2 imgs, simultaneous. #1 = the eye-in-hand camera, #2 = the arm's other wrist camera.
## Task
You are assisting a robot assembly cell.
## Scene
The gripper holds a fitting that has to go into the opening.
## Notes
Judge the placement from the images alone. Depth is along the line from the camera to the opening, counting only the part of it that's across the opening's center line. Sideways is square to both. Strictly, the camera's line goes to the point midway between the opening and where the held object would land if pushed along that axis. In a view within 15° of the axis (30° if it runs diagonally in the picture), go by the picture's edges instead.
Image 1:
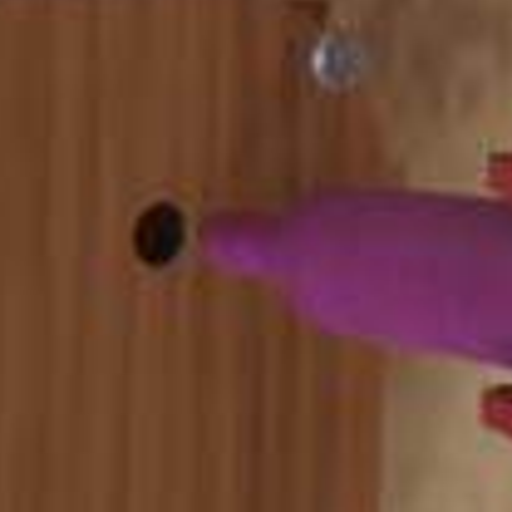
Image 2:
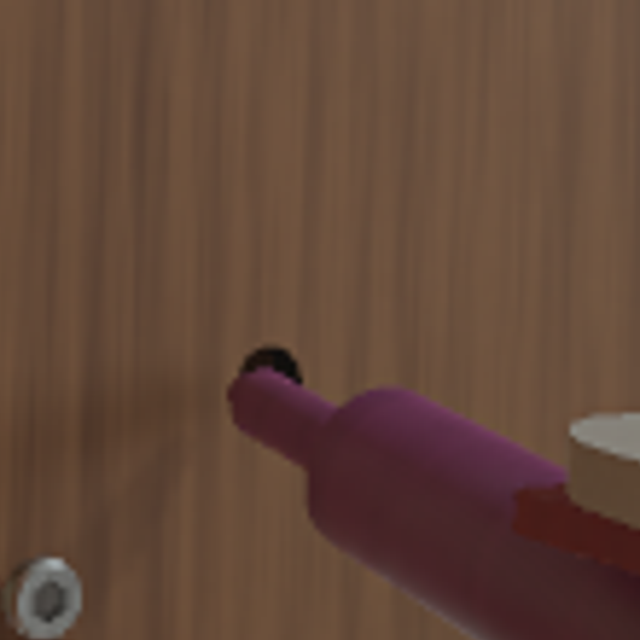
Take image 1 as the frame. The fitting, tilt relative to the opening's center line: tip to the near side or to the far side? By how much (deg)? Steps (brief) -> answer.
If it were straight, the fitting would be seen about 39° from end-on
It's seen about 36° from end-on
Its tail end leans 39 - 36 = 3° to the near side, so its tip points to the far side
Answer: far side, 3°
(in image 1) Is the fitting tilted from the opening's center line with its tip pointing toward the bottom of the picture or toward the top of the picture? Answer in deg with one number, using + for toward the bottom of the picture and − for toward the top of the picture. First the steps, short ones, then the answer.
Tip at (206, 235)
20 mm back along its center line: (414, 267)
If it were straight, that would be at (418, 313)
The difference has a component of 41.1 px toward the top of the picture
At about 18.09 px/mm, that's 41.1 / 18.09 = 2.3 mm
Its tail end leans asin(2.3 / 20) = 7° that way, so its tip points toward the bottom of the picture
Answer: 7
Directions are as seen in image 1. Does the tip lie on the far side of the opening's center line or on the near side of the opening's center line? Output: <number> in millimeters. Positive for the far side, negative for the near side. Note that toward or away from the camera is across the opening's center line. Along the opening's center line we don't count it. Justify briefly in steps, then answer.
Image 1: tip at (206, 235), opening at (159, 234)
Image 2: tip at (241, 391), opening at (268, 384)
Let g be the gap along the axis, d the offset away from image 1's camera, and s the offset downward in image 1
s ≈ -1.0 mm
In image 1 it looks 2.8 mm out along the axis: 0.62 g + 0.78 d = 2.8
In image 2 it looks -1.3 mm out along the axis: 0.54 g - 0.84 d + 0.05 s = -1.3
Solving: g = 1.5 mm, d = 2.4 mm
Answer: 2.4
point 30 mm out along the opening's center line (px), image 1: (488, 359)
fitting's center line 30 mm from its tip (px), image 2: (592, 596)
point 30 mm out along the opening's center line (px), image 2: (618, 499)
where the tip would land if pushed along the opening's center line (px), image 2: (226, 386)
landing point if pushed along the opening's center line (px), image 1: (192, 230)
